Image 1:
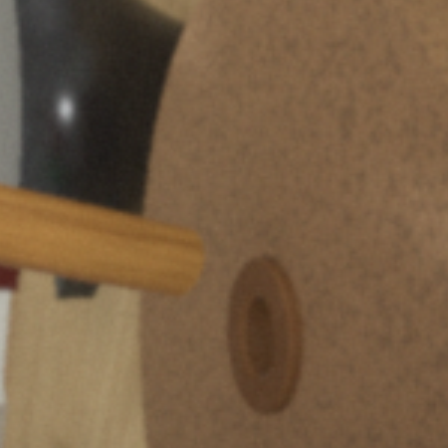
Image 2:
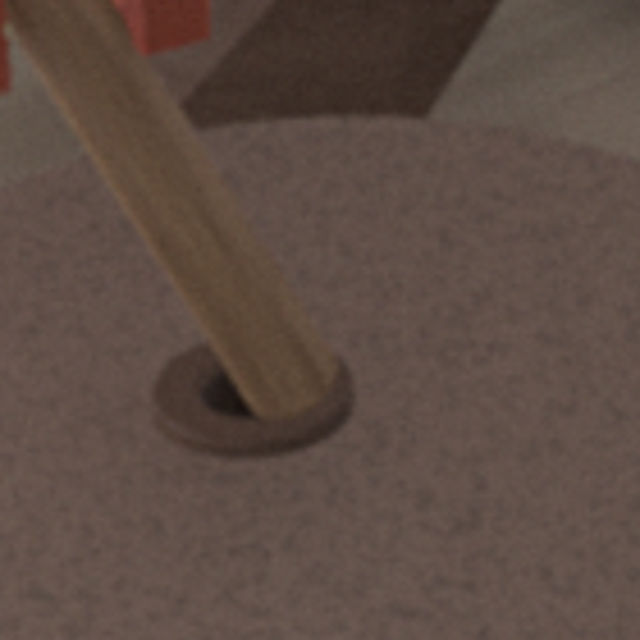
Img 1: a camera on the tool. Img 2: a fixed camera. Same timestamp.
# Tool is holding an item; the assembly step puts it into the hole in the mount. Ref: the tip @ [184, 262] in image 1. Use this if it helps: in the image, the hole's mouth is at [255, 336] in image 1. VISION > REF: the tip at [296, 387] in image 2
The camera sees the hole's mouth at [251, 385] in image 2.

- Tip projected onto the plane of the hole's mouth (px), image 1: [232, 259]

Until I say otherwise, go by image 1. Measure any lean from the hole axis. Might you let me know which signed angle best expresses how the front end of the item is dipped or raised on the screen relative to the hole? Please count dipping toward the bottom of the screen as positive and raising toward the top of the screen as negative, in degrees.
+10°

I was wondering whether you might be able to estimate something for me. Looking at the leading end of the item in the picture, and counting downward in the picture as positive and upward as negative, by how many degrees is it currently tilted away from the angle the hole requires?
+10°
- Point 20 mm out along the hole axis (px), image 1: [58, 352]
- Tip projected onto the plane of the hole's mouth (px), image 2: [300, 448]

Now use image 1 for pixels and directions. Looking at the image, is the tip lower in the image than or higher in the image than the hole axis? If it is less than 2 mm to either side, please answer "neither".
Higher

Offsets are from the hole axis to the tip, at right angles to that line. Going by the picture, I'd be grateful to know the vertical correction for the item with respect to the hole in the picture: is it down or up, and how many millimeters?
Down, 8.2 mm

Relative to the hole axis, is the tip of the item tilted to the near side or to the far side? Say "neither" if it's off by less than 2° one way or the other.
Far side

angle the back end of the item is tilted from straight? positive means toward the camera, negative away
+22°
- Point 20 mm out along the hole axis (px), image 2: [237, 161]
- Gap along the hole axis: 5.4 mm

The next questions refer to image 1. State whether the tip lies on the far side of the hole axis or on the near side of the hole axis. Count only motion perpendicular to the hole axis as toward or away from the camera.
Far side

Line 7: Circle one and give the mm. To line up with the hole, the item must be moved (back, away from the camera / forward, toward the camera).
Forward, toward the camera, 5.2 mm

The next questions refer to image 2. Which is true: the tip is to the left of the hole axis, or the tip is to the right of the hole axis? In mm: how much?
Right, 3.4 mm

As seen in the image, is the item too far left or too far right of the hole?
Too far right

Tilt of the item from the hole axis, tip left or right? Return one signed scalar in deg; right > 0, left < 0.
24

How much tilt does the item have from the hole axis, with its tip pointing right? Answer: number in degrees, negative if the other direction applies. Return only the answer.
24
